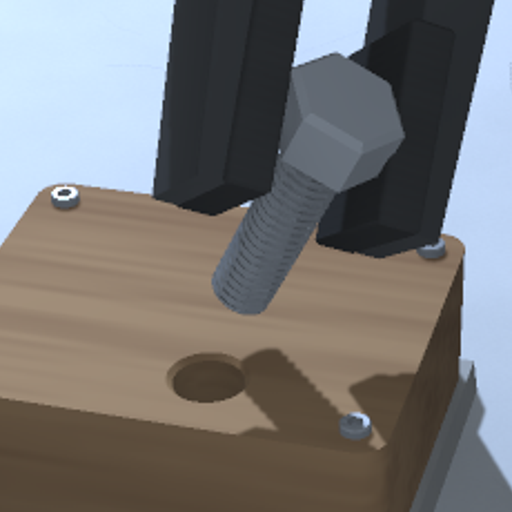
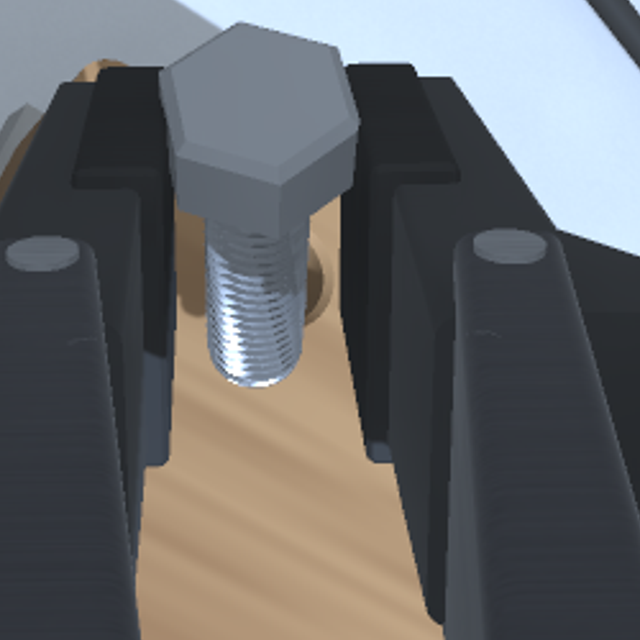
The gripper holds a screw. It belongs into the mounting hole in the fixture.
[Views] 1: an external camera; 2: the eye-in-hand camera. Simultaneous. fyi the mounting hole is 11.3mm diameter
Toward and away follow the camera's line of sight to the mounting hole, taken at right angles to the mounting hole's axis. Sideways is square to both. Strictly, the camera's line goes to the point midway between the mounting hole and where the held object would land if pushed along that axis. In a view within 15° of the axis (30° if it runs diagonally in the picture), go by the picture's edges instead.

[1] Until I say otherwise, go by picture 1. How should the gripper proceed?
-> Tilt the screw's rear end 23 degrees left and 17 degrees to the far side, pivoting on its tip. Move the screw 5.8 mm left and 11.2 mm to the near side. Then slide it straight in.
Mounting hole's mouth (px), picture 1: (208, 377)
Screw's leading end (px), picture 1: (240, 290)
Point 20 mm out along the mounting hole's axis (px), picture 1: (199, 262)
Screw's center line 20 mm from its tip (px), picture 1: (289, 204)
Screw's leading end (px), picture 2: (254, 347)
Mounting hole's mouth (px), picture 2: (281, 272)
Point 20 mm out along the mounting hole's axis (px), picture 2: (363, 225)
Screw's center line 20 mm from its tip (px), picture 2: (256, 240)
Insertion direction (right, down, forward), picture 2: [-0.38, 0.32, 0.87]
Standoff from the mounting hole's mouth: 7.7 mm
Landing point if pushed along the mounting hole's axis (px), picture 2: (226, 362)
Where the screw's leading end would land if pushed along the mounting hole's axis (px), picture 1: (242, 333)
